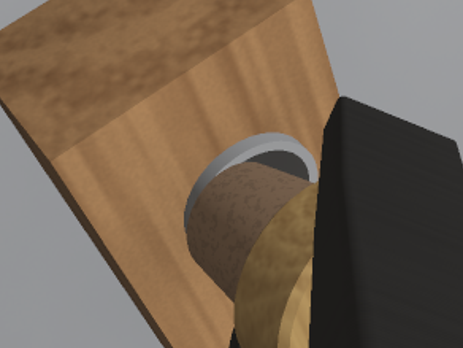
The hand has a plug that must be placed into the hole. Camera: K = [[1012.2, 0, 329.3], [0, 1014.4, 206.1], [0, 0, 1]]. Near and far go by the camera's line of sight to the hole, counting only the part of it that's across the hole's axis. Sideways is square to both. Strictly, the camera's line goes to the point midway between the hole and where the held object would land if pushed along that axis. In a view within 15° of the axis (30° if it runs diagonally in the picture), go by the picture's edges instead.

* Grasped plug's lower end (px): [235, 217]
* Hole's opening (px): [256, 204]
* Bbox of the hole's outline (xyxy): [201, 150, 309, 256]
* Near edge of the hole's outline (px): [228, 173]
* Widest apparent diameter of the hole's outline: 128 px
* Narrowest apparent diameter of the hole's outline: 80 px
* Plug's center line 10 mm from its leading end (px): [280, 247]
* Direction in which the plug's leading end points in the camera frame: [-0.67, -0.39, 0.63]
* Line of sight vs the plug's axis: 47 degrees
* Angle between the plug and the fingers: 44 degrees
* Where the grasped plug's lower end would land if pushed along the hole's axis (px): [191, 170]

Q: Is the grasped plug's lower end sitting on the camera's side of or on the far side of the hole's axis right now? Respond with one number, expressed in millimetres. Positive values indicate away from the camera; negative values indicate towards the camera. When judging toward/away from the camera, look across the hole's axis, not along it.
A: -16.6

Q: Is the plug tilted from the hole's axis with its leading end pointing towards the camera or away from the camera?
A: Away

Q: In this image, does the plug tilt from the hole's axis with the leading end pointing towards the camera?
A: No
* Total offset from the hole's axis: 17.0 mm
